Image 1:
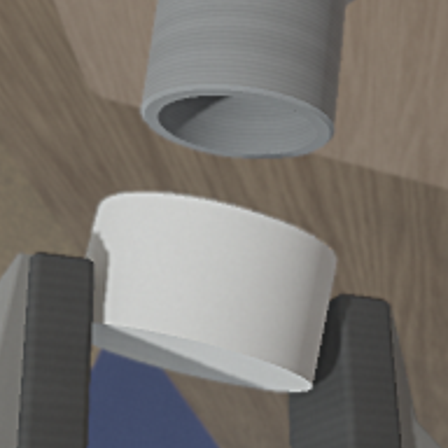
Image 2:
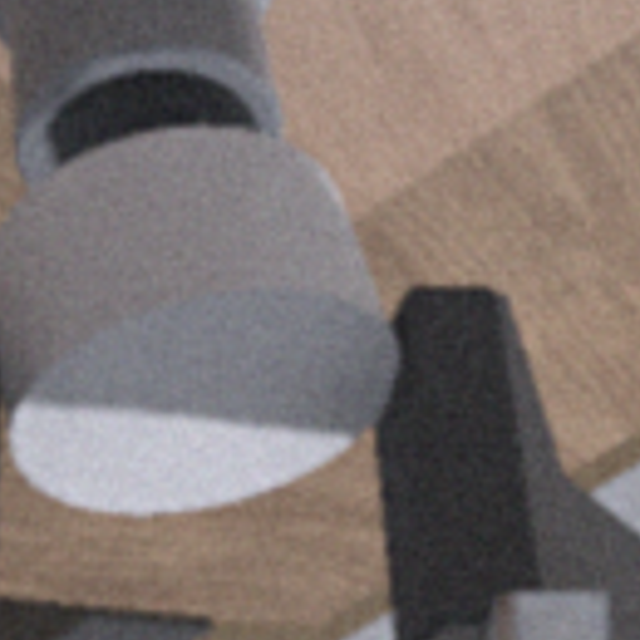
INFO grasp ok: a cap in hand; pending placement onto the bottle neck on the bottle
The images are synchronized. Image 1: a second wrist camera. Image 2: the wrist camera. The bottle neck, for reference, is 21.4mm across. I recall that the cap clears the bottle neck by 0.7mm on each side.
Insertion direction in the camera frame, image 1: [0.13, -0.95, 0.29]

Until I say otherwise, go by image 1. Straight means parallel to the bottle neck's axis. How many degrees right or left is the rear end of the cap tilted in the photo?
5.9° left.

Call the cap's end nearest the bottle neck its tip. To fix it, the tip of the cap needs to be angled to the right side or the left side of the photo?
It needs to be angled to the left side.
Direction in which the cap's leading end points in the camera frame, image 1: [0.24, -0.93, 0.29]
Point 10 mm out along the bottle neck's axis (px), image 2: (163, 250)
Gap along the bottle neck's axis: 12.0 mm
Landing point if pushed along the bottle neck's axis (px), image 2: (151, 135)

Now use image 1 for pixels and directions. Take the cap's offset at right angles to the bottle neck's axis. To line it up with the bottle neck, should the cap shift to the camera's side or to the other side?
the camera's side

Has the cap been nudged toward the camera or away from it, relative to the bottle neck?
Away from it
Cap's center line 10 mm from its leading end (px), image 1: (196, 324)

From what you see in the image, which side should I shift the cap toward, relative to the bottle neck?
The right

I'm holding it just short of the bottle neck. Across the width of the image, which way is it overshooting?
To the left.
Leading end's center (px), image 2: (167, 257)
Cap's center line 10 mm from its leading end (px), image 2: (197, 369)
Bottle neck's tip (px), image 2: (150, 150)
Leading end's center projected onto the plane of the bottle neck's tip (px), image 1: (230, 131)

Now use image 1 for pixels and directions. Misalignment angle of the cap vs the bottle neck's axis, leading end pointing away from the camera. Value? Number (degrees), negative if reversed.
+0.3
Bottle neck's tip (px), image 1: (236, 127)
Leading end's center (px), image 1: (217, 235)
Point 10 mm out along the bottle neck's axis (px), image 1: (225, 213)

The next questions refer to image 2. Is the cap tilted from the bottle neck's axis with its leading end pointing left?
Yes

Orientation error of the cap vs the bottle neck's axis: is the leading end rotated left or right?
Left

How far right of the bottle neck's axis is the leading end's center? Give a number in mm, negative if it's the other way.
+0.2
